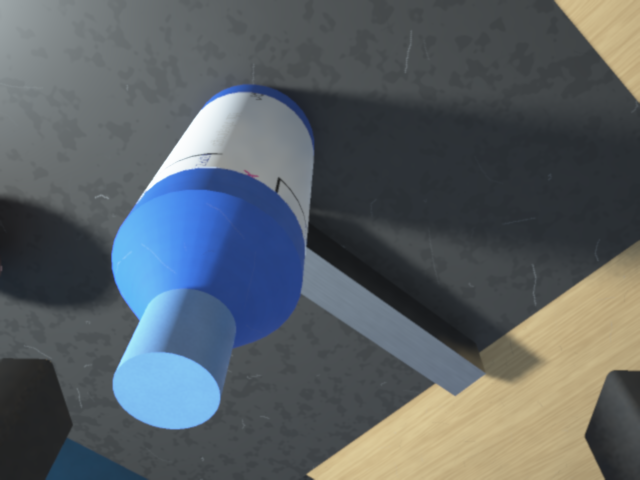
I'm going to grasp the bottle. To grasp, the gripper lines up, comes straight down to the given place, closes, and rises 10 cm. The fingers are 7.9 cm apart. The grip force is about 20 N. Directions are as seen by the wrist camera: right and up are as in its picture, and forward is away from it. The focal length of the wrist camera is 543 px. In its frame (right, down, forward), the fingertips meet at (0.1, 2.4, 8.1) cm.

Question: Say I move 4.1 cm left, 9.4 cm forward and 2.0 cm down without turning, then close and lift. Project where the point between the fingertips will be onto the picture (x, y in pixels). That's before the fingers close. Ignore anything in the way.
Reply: (196, 375)

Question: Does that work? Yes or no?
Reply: No
